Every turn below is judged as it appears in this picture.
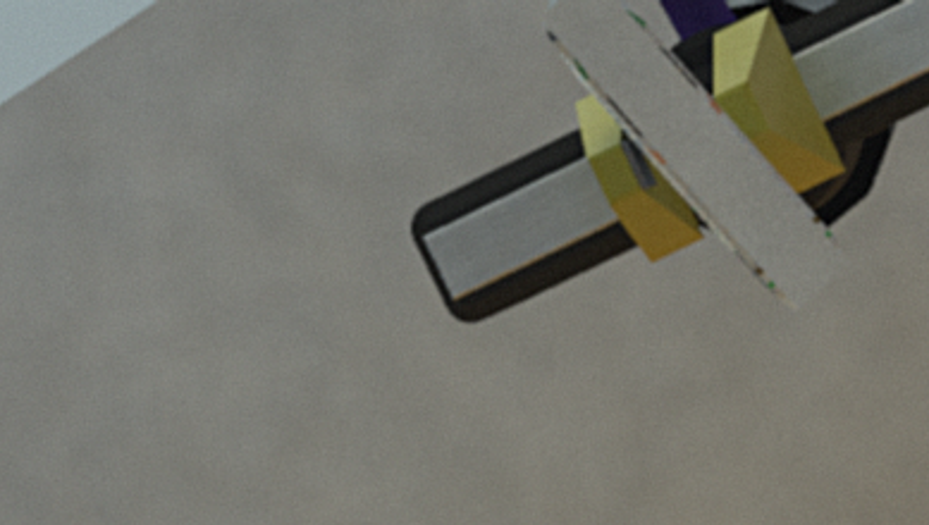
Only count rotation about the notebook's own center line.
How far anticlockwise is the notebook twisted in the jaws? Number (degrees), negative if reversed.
+16
